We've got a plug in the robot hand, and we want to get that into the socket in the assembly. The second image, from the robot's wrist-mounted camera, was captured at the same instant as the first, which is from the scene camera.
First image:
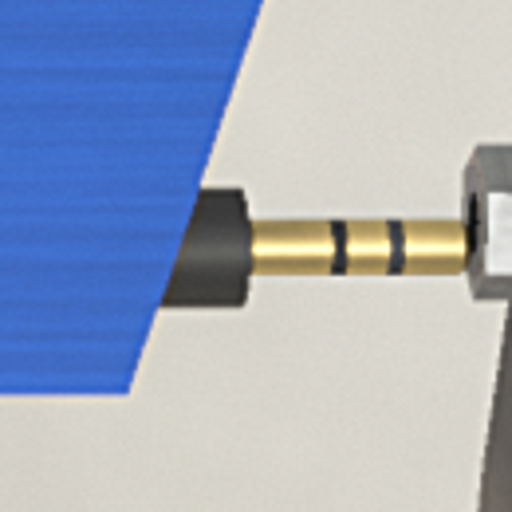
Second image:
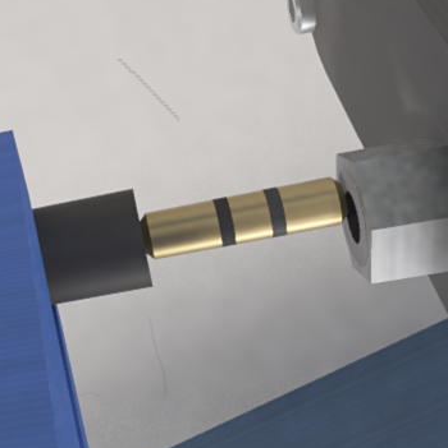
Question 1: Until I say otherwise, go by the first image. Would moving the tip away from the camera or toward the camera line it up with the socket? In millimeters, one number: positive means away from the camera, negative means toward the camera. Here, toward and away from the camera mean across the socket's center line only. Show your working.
The first image: tip at [467, 246], socket at [474, 222]
The second image: tip at [342, 199], socket at [353, 217]
Let g be the gap along the axis, d the offset away from the first image's camera, and s the offset downward in the first image
s ≈ 1.5 mm
In the first image it looks 0.4 mm out along the axis: 0.98 g + 0.19 d = 0.4
In the second image it looks -1.4 mm across the axis (down is positive): -1.0 d - 0.06 s = -1.4
Solving: g = 0.2 mm, d = 1.3 mm
Final answer: -1.3
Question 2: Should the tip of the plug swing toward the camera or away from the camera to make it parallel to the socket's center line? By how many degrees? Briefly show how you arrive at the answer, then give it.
If it were straight, the plug would be seen about 79° from end-on
It's seen about 78° from end-on
Its tail end leans 79 - 78 = 1° toward the camera, so its tip points away from the camera
Final answer: 1 degree toward
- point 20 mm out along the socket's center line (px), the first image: [148, 219]
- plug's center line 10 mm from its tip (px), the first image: [306, 247]
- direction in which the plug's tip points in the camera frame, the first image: [1.00, 0.00, 0.07]
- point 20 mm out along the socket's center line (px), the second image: [65, 266]
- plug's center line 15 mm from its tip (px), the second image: [129, 240]
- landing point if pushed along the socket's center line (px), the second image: [345, 198]
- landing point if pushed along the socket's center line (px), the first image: [470, 246]
